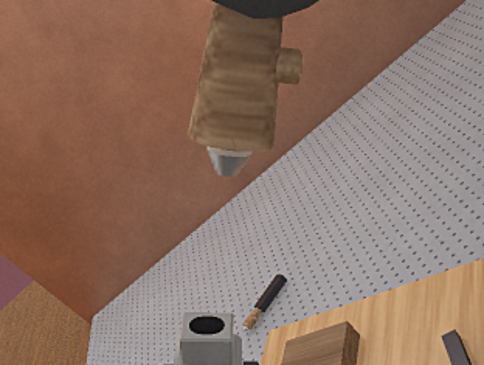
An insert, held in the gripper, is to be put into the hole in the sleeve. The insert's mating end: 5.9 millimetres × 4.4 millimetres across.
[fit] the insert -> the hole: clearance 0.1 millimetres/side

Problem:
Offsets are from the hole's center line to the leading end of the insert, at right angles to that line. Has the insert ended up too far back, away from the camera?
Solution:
No
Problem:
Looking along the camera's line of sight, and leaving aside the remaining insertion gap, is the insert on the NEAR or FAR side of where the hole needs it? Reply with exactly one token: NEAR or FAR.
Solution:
NEAR
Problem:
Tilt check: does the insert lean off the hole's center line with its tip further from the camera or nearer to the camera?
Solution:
Nearer
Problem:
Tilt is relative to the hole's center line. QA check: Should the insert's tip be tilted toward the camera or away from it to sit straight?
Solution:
The tip should be tilted 5° away from the camera.
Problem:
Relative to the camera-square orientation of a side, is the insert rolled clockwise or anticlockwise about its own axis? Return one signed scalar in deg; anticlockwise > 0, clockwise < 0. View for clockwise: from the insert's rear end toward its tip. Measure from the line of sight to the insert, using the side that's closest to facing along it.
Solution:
6
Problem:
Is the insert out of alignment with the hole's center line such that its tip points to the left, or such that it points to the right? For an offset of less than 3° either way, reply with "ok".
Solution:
Left
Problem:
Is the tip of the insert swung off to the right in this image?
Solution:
No.
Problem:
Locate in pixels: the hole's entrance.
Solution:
(206, 325)
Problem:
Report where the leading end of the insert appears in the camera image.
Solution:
(226, 172)
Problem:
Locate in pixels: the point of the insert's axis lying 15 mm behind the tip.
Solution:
(242, 52)
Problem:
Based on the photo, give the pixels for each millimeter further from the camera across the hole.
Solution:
3.9
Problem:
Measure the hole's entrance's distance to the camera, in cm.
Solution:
10.1 cm
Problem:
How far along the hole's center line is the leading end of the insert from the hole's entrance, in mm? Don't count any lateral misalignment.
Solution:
28.6 mm
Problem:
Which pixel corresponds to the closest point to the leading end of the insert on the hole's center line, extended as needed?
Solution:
(198, 169)
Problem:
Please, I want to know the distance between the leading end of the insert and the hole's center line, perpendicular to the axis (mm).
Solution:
4.0 mm
